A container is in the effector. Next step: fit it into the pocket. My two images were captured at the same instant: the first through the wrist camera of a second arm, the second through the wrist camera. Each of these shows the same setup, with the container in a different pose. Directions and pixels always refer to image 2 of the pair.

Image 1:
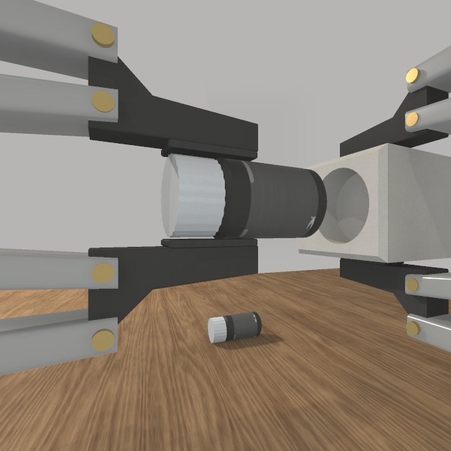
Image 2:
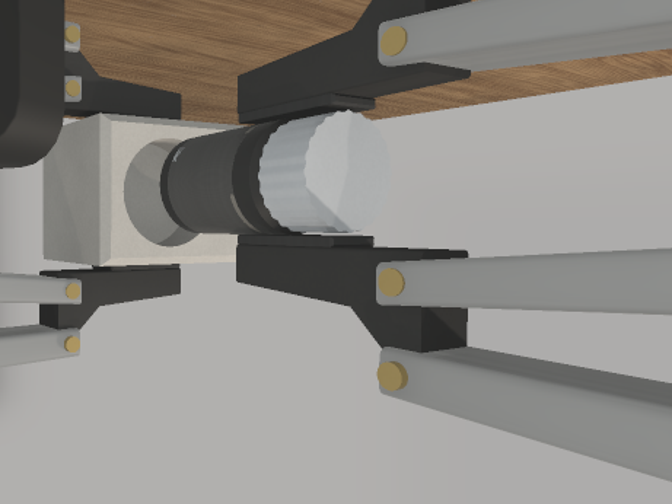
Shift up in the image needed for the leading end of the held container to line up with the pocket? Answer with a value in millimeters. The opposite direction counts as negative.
-1.2
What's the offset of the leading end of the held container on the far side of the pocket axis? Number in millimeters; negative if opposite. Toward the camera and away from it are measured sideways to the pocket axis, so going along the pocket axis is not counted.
-6.8
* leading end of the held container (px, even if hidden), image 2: [195, 185]
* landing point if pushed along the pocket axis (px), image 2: [150, 189]

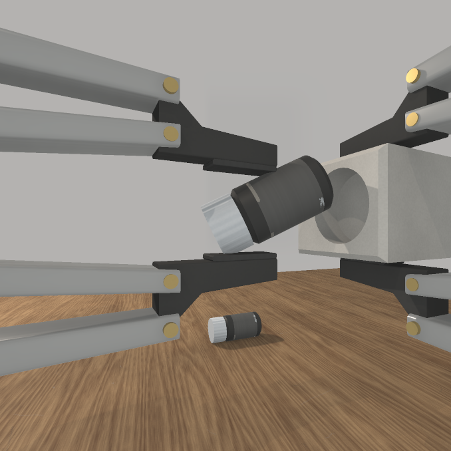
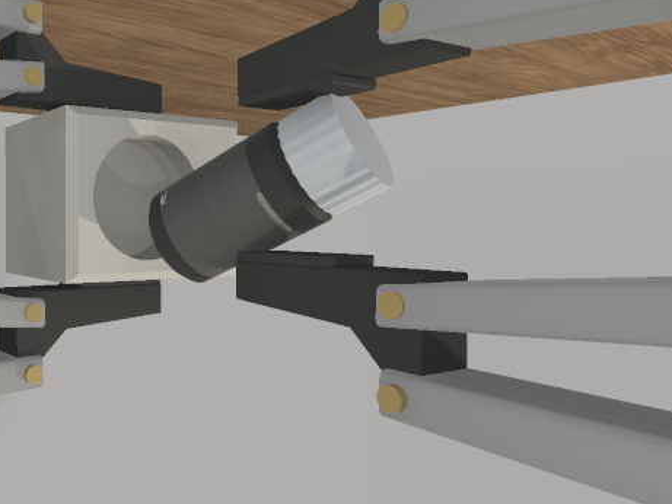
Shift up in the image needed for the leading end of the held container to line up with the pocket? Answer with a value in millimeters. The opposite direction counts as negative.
10.6
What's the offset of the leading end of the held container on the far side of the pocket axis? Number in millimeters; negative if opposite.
3.6
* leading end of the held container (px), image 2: [176, 240]
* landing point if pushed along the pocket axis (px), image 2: [161, 239]

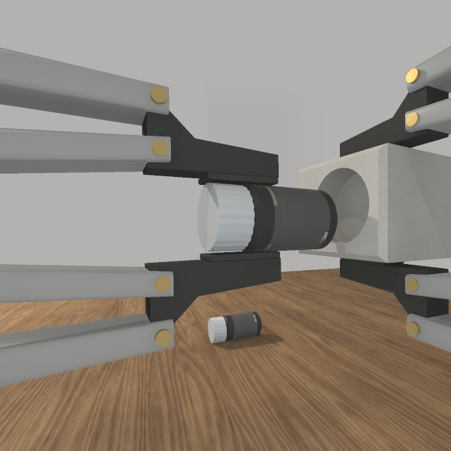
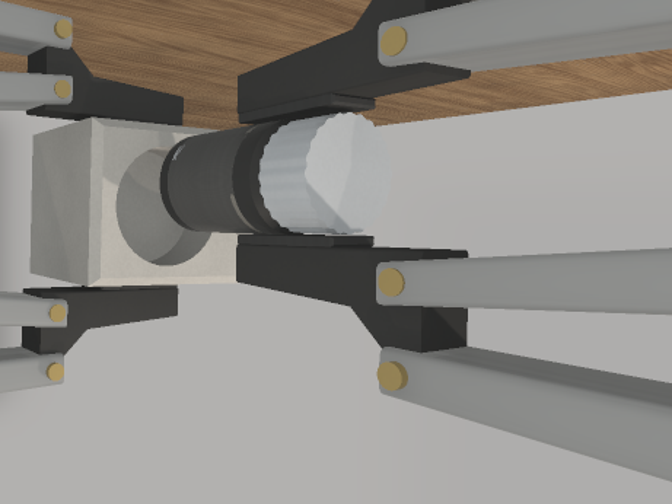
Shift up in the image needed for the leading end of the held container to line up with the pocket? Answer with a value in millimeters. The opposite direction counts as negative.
-5.4
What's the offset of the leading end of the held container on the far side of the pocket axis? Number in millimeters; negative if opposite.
3.7
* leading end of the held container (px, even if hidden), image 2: [195, 184]
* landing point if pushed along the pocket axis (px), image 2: [179, 185]

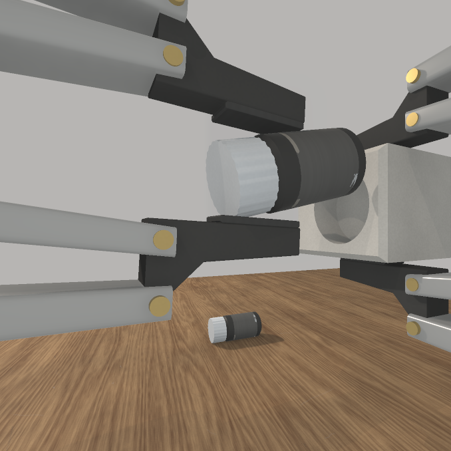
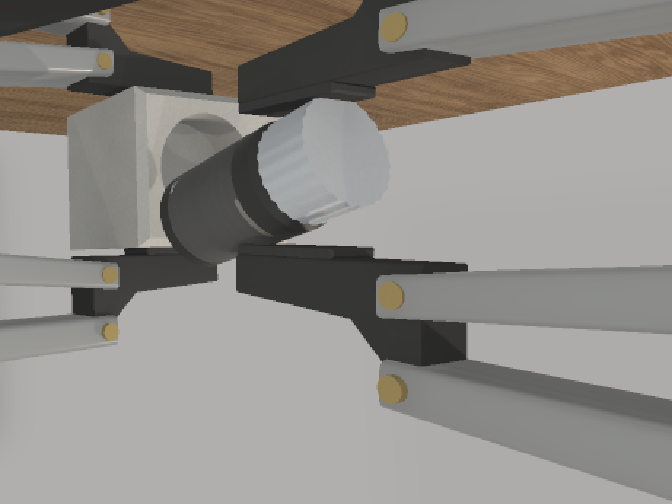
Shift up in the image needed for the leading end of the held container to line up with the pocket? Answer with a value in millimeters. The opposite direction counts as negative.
13.0
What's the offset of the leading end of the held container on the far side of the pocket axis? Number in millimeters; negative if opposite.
-13.6
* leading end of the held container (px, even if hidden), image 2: [196, 221]
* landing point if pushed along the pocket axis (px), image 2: [174, 223]
